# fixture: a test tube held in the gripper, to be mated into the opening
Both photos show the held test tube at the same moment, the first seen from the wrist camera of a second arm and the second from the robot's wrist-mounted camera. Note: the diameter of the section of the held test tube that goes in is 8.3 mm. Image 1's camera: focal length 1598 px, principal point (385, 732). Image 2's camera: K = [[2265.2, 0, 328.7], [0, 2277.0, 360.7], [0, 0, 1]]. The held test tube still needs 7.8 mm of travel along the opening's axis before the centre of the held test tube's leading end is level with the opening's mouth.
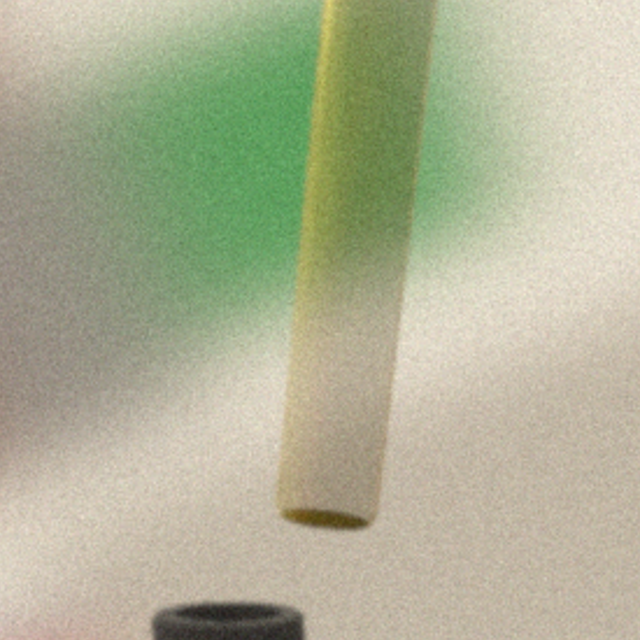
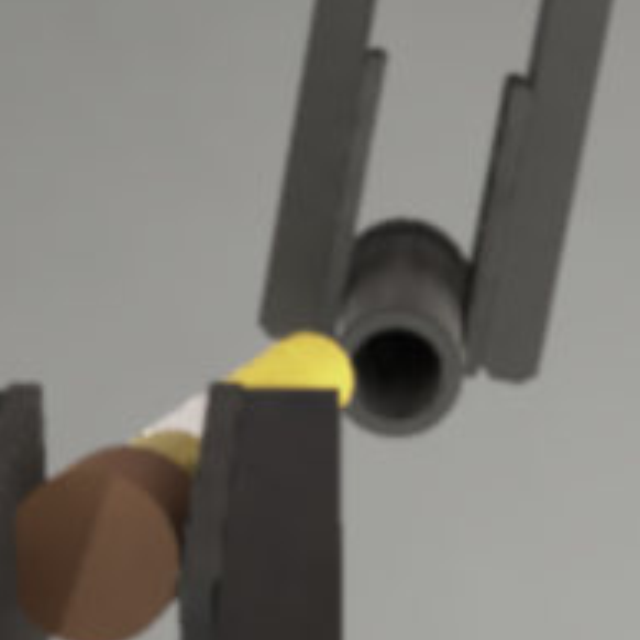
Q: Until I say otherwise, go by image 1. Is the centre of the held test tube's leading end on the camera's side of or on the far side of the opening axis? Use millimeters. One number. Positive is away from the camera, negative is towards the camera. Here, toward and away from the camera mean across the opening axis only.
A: -1
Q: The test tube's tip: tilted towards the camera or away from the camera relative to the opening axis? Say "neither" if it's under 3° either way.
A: away
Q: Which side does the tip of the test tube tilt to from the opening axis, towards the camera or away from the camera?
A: away
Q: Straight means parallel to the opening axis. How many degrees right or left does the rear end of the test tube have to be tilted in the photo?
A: 5.9° left.
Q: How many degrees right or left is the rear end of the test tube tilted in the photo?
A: 5.9° right.
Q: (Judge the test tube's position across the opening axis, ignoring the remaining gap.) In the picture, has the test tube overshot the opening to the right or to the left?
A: It has overshot to the right.
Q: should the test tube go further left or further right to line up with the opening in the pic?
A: further left
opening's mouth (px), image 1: (228, 612)
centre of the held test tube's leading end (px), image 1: (325, 519)
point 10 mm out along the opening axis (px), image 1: (226, 491)
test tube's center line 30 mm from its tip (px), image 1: (366, 129)
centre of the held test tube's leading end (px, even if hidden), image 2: (307, 377)
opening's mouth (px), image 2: (396, 374)
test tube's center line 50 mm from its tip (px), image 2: (201, 466)
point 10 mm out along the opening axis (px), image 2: (394, 401)
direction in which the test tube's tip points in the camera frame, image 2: [0.14, -0.12, 0.98]
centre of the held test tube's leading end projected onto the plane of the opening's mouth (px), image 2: (312, 357)
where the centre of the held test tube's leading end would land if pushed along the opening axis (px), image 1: (325, 613)
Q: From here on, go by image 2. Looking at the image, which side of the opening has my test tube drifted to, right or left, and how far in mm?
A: Left, 8 mm
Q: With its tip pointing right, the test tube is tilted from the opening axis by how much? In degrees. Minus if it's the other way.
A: 5.2
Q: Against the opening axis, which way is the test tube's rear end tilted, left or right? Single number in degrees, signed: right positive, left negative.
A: -5.2
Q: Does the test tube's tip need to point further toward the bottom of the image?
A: No
